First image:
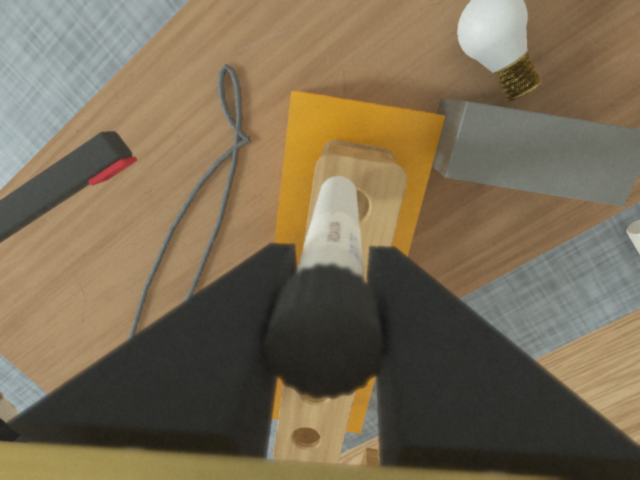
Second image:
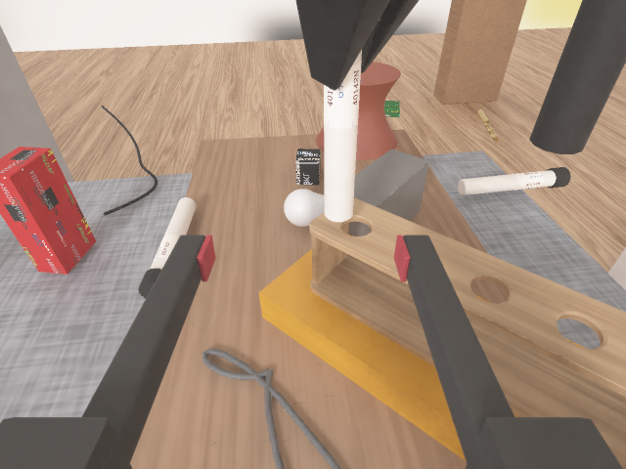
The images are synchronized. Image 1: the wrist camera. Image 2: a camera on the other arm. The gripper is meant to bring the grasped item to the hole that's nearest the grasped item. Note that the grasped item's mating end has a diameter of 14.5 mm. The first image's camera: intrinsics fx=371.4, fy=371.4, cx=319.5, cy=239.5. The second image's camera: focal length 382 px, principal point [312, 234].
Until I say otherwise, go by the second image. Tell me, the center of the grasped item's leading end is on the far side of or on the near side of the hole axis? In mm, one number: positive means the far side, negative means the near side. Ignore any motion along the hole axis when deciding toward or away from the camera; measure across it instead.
-1.4

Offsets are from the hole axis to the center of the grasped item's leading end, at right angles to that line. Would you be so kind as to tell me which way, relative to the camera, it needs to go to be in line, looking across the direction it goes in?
Away from the camera

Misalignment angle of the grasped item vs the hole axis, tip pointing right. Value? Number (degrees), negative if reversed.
1
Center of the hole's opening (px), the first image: [350, 207]
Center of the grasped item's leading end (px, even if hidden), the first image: [338, 193]
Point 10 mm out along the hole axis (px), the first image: [350, 214]
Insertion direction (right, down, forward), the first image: [0.07, -0.37, 0.92]
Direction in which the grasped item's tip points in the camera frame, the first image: [0.07, -0.36, 0.93]
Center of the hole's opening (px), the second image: [356, 225]
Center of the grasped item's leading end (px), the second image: [338, 214]
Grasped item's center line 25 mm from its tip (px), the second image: [339, 171]
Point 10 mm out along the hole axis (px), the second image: [357, 209]
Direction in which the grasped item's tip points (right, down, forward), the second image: [0.02, 0.77, 0.63]
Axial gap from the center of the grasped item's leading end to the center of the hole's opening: 7.4 mm
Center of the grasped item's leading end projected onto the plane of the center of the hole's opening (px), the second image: [338, 226]
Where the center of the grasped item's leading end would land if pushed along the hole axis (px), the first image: [338, 188]

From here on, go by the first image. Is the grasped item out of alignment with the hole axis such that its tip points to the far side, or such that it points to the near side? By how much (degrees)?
1° to the far side
